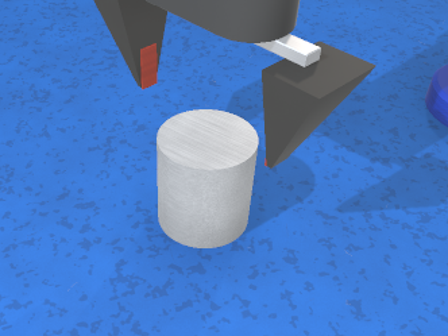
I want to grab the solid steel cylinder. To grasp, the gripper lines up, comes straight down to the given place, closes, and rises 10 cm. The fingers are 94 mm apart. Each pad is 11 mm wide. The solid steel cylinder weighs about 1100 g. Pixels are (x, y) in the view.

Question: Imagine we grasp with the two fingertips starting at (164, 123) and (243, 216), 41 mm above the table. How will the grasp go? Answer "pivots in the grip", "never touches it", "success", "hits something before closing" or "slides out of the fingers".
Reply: success
